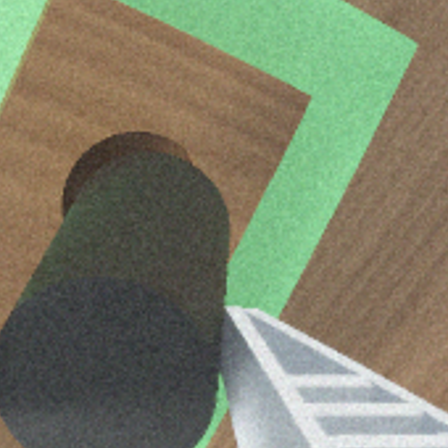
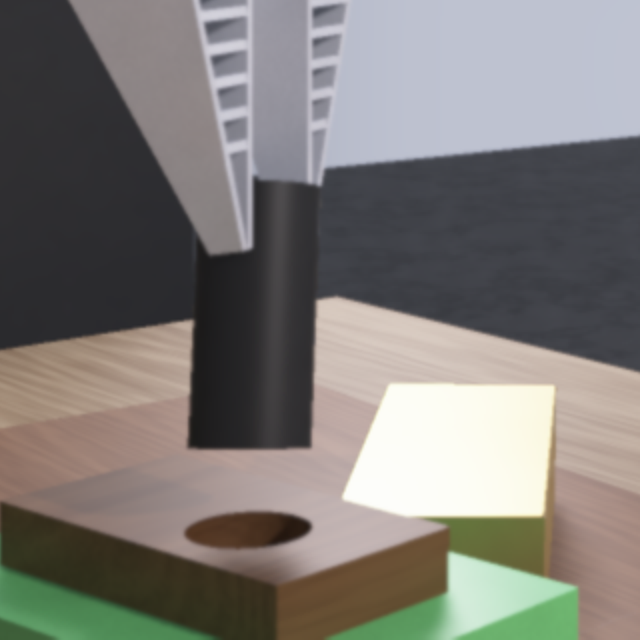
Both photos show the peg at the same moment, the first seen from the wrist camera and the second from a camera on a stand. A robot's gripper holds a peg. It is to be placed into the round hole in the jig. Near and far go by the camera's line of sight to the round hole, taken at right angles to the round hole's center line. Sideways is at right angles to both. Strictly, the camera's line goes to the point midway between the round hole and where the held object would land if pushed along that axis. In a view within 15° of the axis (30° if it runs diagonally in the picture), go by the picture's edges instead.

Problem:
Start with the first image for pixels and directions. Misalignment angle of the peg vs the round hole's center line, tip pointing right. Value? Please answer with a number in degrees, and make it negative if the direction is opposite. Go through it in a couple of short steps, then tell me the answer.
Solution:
Tip at (150, 228)
30 mm back along its center line: (123, 317)
If it were straight, that would be at (192, 302)
The difference has a component of 67.7 px left
At about 9.59 px/mm, that's 67.7 / 9.59 = 7.1 mm
Its tail end leans asin(7.1 / 30) = 14° that way, so its tip points right
So: 14
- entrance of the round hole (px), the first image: (136, 205)
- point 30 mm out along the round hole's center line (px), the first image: (170, 264)
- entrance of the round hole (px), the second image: (248, 529)
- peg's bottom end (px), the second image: (249, 448)
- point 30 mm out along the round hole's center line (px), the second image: (248, 359)
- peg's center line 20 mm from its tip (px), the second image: (254, 332)
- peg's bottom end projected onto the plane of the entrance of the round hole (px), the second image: (249, 529)
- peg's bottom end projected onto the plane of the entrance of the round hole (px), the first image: (136, 203)
